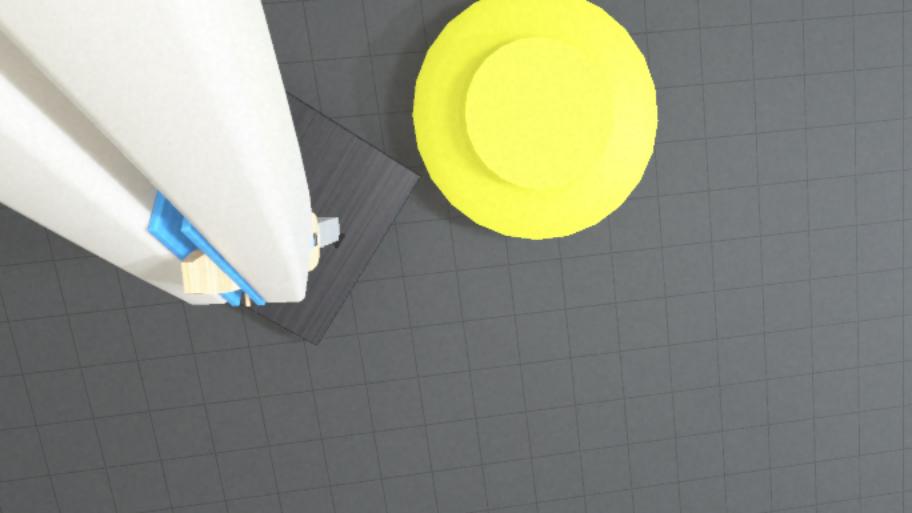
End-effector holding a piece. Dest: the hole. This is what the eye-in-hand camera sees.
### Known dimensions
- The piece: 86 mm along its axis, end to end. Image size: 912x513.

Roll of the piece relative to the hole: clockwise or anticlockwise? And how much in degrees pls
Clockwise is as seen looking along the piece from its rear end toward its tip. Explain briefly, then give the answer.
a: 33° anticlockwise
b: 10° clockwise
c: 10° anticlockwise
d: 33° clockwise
Across its tip, its midline runs from (335, 217) to (337, 234)
Matched to the hole, that would run from (340, 218) to (332, 233)
So it's rolled about 33° anticlockwise
=> a
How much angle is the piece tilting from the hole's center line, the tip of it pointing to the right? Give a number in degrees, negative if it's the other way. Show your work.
Tip at (336, 226)
50 mm back along its center line: (273, 247)
If it were straight, that would be at (273, 247)
The difference has a component of 0.0 px to the right
At about 4.95 px/mm, that's 0.0 / 4.95 = 0.0 mm
Its rear end leans asin(0.0 / 50) = 0° that way
=> 0
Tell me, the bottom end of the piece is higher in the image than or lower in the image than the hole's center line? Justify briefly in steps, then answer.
Tip at (336, 226), hole at (337, 240)
Gap along the axis ≈ 17.1 mm
Pushed straight in, it lands at (350, 221)
Its miss has a component of 18.8 px toward the top of the picture
Scale that way ≈ 3.14 px/mm
Offset = 18.8 / 3.14 = 6.0 mm
=> higher
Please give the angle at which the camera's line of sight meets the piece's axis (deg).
15
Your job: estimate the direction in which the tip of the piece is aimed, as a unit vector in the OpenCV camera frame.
[-0.10, -0.17, 0.98]
